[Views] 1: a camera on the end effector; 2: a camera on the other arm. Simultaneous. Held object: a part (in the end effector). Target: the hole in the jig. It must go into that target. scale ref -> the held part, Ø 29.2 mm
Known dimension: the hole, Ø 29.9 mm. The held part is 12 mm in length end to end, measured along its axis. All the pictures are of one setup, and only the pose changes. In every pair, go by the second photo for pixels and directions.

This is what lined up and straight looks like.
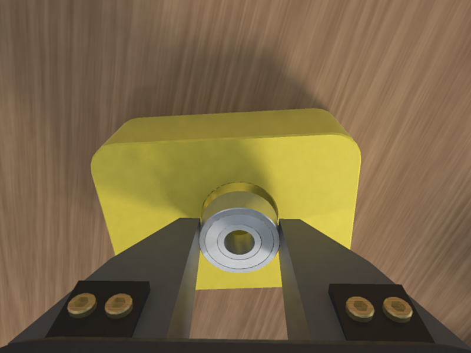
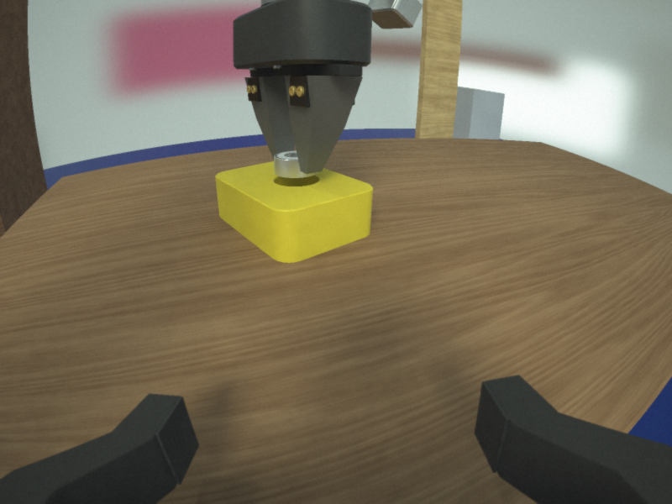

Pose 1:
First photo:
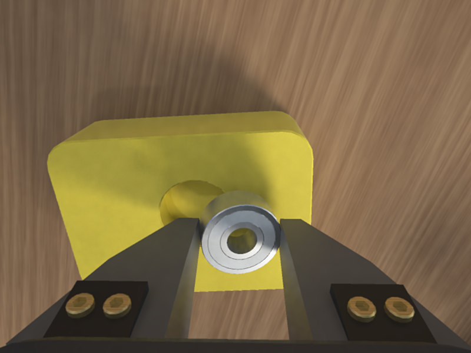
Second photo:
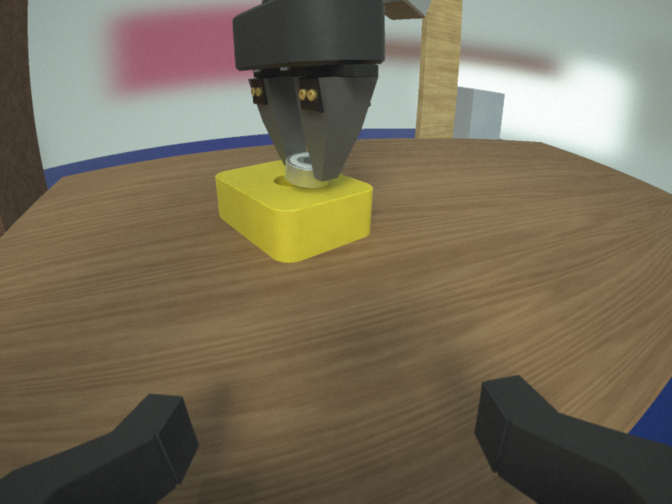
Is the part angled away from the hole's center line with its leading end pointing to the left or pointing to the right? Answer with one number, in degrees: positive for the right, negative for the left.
-6

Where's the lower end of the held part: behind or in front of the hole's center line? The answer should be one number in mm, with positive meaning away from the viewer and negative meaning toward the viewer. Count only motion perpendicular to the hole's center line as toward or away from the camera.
-14

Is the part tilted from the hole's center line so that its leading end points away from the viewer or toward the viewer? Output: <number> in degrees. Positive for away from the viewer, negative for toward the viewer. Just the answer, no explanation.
9

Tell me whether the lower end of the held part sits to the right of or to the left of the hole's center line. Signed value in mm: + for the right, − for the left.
8

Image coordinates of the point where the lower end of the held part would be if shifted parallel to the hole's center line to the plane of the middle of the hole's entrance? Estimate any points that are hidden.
(308, 185)

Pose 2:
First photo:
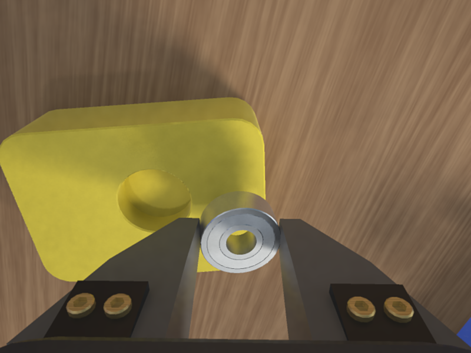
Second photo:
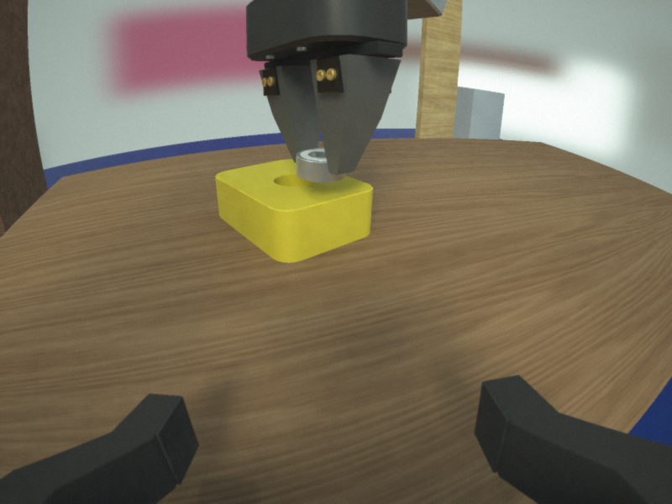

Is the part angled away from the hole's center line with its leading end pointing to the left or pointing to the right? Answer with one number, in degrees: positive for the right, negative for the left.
-2

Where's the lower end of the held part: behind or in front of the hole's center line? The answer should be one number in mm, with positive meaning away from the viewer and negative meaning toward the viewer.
-30

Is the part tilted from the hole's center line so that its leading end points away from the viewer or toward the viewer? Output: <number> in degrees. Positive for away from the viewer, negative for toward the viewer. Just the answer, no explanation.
4

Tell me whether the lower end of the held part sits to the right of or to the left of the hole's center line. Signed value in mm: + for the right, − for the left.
15

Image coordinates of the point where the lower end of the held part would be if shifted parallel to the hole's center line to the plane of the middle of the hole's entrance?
(320, 193)

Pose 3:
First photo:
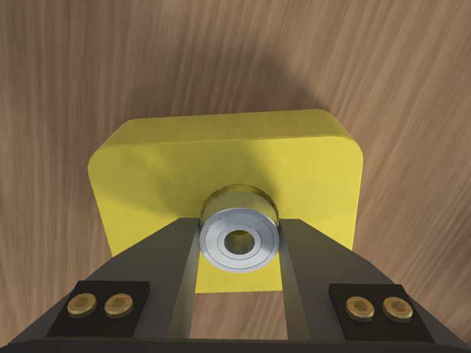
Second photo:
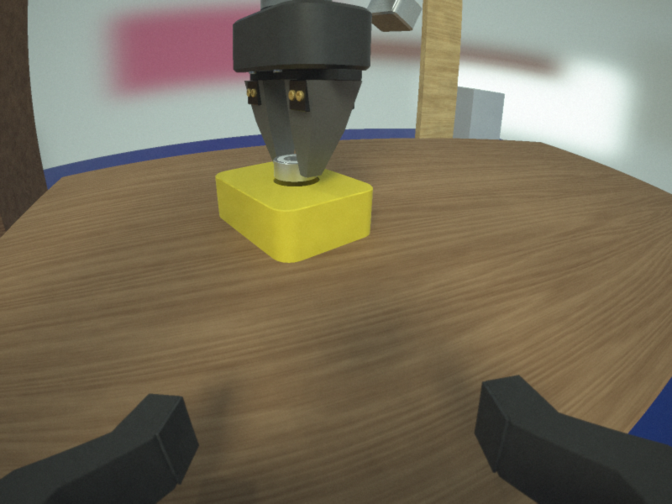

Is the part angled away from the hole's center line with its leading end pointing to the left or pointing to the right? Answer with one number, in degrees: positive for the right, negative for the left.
0

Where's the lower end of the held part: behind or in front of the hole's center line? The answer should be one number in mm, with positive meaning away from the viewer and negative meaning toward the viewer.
0

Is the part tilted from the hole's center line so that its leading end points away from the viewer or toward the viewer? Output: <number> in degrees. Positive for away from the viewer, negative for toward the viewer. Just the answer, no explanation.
0

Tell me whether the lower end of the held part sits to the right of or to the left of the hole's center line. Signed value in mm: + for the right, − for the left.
0

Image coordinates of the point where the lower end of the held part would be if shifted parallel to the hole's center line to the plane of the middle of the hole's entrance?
(295, 179)

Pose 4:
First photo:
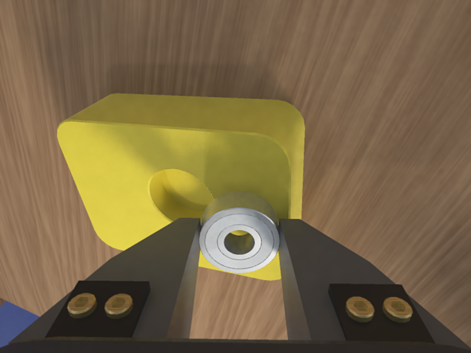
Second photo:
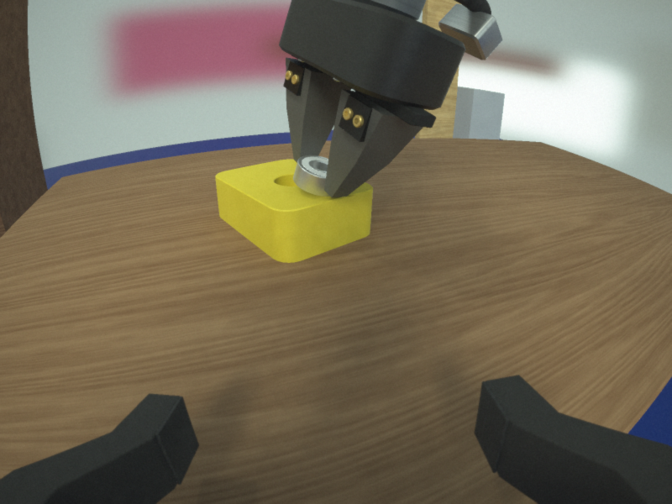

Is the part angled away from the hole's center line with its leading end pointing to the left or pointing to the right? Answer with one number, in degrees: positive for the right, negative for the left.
-15

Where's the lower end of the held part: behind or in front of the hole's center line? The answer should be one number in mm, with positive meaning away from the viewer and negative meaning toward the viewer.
-24

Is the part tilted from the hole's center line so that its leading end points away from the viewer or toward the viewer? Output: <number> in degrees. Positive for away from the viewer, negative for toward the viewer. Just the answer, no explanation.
11

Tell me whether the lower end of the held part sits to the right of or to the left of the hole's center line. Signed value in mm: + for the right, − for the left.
13

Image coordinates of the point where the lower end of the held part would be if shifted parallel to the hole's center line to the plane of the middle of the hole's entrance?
(316, 190)

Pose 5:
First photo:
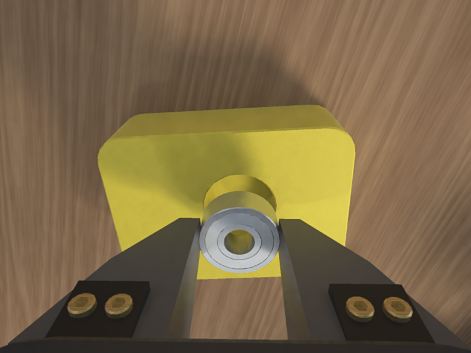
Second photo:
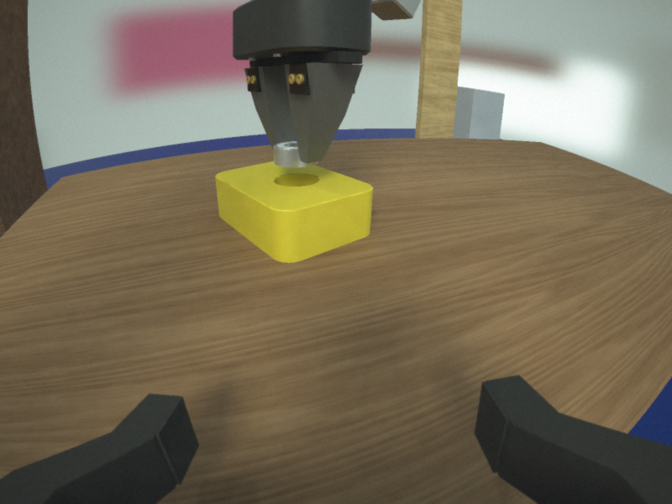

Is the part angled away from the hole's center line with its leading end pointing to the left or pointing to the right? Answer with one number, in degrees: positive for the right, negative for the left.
0

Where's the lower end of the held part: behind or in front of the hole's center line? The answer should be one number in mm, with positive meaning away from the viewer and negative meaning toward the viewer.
0

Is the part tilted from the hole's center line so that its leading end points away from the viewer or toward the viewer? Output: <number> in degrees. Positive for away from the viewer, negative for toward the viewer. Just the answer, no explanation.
0

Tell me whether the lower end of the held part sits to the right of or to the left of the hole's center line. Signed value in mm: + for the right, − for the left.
0

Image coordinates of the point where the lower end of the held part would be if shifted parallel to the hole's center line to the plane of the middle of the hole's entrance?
(296, 179)
